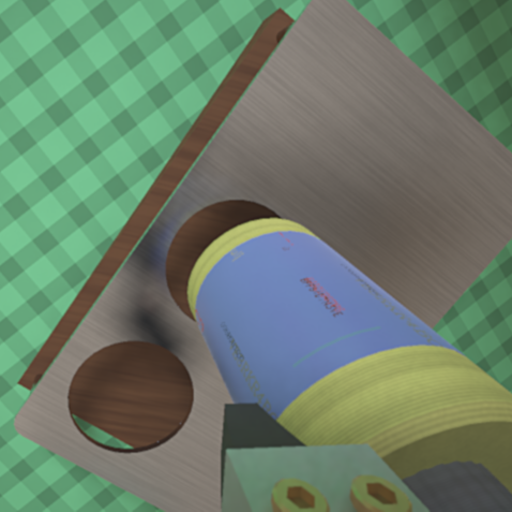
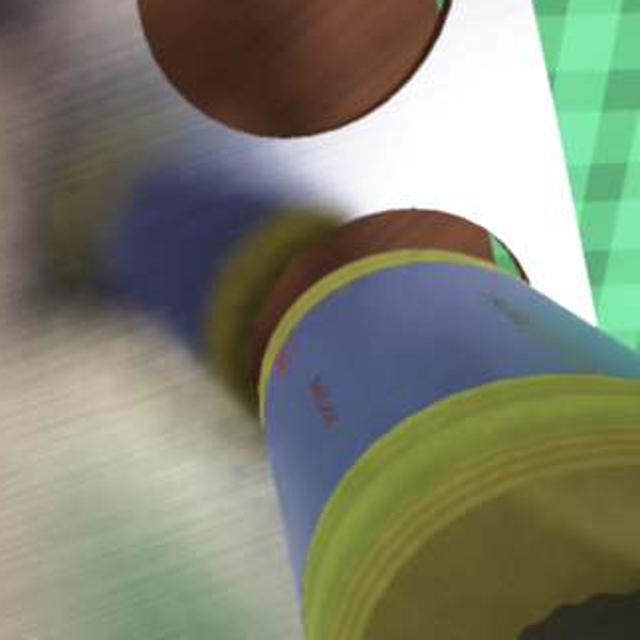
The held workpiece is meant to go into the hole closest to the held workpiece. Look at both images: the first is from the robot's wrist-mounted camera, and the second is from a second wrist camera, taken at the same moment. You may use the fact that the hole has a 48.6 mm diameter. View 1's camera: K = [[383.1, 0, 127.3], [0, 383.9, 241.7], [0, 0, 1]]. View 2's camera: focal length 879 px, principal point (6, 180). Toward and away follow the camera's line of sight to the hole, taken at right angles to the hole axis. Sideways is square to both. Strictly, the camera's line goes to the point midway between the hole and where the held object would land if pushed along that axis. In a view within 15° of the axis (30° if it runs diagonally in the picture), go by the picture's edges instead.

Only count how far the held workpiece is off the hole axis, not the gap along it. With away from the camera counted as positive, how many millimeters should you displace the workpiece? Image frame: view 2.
1 mm
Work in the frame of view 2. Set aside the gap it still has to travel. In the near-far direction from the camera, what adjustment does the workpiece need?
Move it farther from the camera.
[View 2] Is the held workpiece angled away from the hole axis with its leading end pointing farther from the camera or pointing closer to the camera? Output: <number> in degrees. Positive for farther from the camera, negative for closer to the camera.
+15
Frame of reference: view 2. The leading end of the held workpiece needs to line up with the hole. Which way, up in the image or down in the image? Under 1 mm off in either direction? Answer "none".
up
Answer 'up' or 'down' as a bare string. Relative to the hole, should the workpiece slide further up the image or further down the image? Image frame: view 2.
up
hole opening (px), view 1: (232, 267)
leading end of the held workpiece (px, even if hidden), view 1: (253, 278)
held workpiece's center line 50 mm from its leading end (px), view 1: (351, 406)
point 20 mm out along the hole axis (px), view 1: (253, 285)
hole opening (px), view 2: (396, 351)
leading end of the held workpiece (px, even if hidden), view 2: (414, 395)
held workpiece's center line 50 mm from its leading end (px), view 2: (544, 583)
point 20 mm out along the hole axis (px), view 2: (466, 409)
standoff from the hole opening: 11 mm
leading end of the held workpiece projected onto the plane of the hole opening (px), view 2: (379, 364)
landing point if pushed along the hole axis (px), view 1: (241, 269)
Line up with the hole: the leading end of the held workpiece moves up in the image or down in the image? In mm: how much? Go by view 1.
up, 1 mm
